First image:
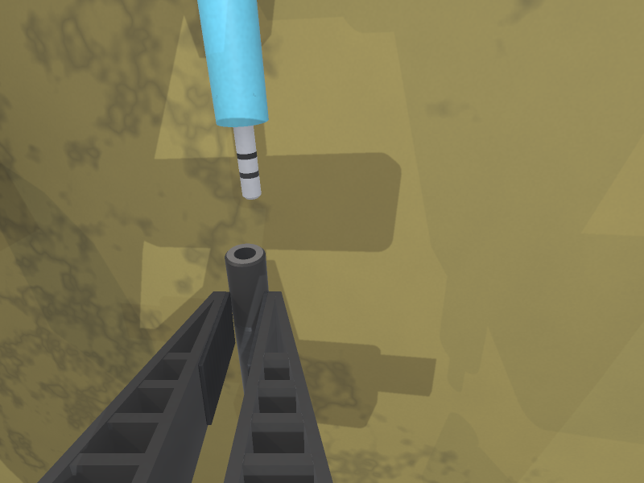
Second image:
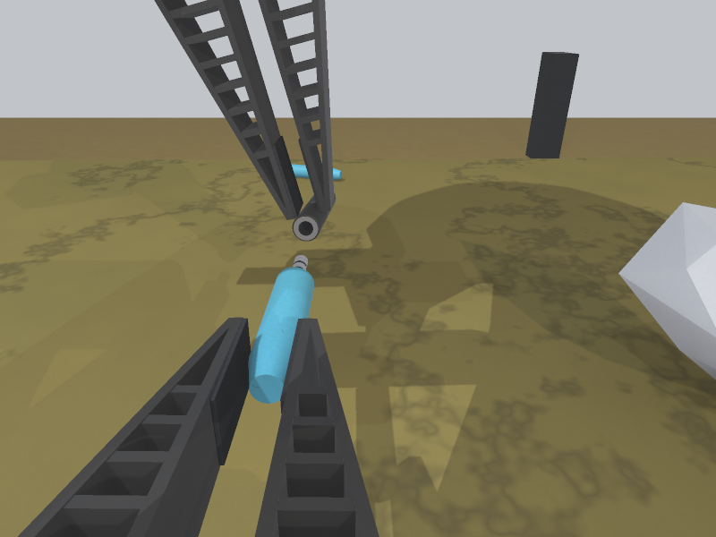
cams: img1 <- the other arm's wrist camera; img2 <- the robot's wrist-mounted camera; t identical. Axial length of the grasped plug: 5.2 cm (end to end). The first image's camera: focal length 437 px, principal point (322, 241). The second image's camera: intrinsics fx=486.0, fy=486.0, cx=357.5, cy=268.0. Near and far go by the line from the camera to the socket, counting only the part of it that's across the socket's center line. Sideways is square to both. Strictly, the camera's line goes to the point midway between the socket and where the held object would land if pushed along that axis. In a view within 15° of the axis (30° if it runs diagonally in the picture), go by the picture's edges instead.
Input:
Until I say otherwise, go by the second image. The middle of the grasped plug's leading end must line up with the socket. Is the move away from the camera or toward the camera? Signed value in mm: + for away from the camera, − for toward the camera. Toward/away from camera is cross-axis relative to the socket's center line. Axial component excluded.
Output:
-5.2
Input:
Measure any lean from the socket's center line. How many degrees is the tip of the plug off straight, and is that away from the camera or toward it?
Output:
2°, toward the camera
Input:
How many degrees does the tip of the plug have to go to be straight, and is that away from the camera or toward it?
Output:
2°, away from the camera
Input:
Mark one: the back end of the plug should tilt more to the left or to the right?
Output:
left
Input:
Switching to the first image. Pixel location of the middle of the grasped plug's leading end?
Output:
(252, 197)
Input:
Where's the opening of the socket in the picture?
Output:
(245, 253)
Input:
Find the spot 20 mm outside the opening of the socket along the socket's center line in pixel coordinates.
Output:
(233, 150)
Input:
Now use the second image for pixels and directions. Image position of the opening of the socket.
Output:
(305, 228)
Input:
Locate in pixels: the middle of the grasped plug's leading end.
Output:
(301, 260)
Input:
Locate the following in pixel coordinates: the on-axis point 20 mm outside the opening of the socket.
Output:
(291, 251)
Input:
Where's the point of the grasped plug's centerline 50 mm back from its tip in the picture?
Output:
(269, 381)
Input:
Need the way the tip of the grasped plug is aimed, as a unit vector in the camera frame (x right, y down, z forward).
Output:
[0.00, -0.42, 0.91]
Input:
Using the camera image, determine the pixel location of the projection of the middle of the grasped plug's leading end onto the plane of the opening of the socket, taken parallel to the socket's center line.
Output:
(307, 249)
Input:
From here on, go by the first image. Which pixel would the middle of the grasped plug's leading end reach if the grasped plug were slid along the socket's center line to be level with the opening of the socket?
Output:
(256, 236)
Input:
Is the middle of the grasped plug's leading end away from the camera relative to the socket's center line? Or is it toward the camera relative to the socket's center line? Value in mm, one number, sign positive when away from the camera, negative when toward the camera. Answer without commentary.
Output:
5.7
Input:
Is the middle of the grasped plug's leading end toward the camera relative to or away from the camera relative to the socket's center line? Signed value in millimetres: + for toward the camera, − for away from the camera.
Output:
-5.7
